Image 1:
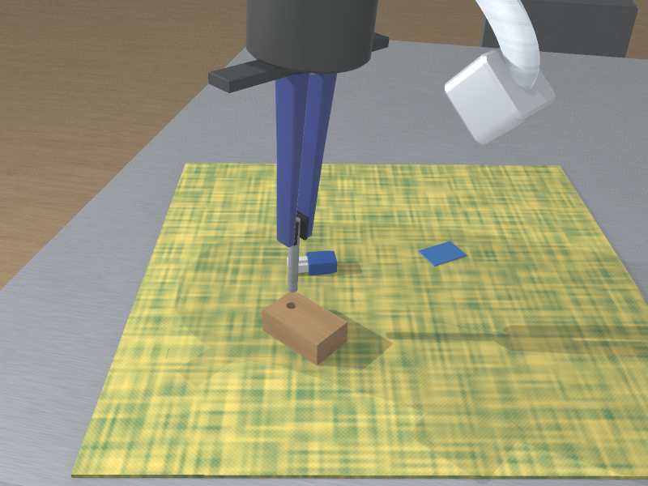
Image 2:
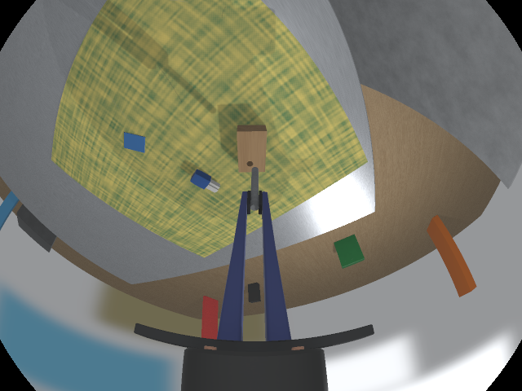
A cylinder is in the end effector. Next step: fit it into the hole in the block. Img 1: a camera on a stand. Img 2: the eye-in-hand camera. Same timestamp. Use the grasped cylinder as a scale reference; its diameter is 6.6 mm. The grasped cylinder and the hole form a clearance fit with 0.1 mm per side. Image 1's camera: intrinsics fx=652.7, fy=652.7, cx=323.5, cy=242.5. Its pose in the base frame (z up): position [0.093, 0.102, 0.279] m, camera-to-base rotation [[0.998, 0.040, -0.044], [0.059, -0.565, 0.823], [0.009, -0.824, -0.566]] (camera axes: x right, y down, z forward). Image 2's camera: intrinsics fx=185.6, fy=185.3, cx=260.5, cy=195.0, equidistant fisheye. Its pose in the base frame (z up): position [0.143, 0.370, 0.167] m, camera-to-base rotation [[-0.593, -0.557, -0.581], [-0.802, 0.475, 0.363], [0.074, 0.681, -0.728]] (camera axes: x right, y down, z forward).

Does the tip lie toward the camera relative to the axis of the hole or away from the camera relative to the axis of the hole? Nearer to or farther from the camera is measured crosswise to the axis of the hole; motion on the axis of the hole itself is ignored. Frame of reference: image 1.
Toward
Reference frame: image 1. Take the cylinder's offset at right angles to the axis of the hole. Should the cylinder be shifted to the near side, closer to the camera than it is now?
No
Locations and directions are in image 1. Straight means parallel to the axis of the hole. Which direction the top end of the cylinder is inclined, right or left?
It is inclined to the right.
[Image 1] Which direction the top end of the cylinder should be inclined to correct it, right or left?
It should be inclined to the left.
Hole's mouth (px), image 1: (291, 305)
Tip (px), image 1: (292, 289)
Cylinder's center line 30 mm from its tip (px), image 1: (293, 250)
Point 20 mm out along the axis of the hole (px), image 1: (290, 281)
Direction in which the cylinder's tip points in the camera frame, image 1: [-0.06, 0.84, 0.54]
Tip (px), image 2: (255, 169)
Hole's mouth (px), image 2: (249, 163)
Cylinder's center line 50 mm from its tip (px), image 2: (254, 206)
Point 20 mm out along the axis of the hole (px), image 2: (250, 174)
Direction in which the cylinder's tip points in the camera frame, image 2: [-0.02, -0.67, 0.74]
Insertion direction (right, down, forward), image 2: [-0.07, -0.68, 0.73]
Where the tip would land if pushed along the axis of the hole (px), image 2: (254, 159)
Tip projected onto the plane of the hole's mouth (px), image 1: (292, 312)
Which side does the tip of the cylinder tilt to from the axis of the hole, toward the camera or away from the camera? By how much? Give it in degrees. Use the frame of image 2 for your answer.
Away, 1 deg
